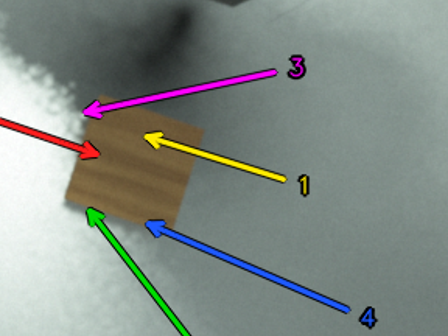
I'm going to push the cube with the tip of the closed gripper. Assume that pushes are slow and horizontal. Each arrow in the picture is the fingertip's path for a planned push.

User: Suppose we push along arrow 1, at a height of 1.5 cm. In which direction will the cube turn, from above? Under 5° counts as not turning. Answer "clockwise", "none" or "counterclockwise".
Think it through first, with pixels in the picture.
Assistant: The push goes from (283, 179) to (147, 136).
In the picture, it goes mostly left.
The center of mass is at (130, 165).
The push's line passes above the center of mass.
Pushing left, above the center of mass, turns it counterclockwise.
Answer: counterclockwise
